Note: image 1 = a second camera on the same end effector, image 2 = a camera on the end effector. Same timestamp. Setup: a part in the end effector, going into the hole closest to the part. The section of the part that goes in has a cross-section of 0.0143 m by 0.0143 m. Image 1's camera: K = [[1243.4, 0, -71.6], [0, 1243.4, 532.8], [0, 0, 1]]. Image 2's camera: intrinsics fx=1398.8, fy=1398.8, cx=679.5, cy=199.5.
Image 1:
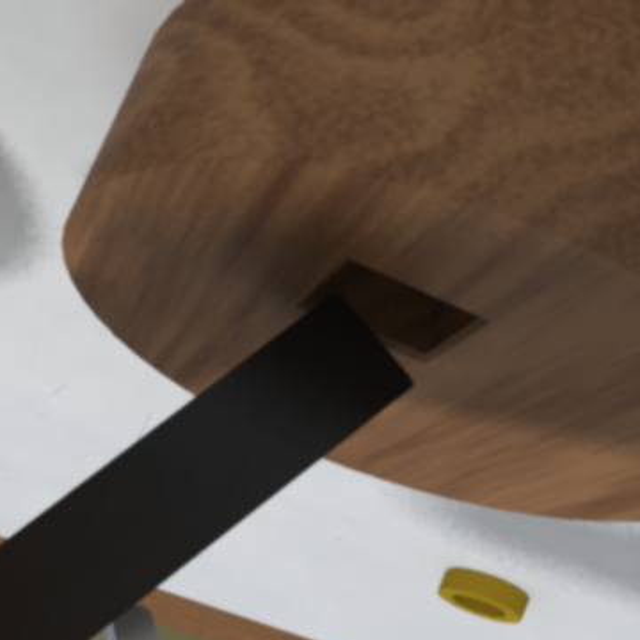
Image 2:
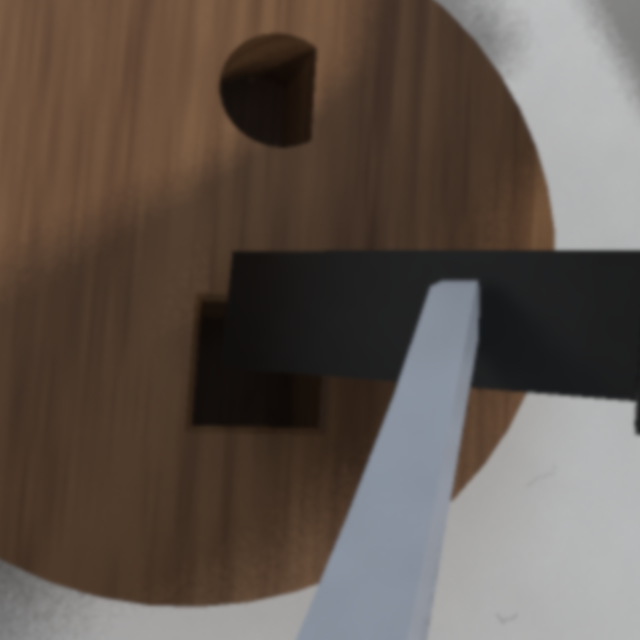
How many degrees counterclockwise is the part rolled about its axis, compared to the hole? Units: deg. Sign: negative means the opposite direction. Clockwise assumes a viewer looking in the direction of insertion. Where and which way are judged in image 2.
0
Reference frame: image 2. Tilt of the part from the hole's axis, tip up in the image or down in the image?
up
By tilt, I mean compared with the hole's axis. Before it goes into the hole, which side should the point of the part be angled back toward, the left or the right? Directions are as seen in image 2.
It should be angled back toward the right.
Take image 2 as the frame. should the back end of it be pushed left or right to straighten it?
left
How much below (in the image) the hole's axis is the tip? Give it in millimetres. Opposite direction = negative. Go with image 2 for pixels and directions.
-6.5
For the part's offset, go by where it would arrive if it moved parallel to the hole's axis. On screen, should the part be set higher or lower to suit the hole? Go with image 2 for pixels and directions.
lower
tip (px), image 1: (354, 354)
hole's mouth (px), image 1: (387, 313)
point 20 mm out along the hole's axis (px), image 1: (322, 465)
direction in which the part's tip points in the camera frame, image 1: [0.79, -0.59, 0.17]
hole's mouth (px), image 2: (261, 364)
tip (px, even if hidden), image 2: (271, 312)
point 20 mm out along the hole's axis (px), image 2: (288, 355)
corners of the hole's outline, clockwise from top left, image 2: (201, 299), (327, 306), (320, 428), (192, 425)
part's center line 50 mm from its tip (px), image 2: (560, 324)
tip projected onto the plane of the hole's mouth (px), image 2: (266, 314)
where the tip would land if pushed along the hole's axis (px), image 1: (365, 329)
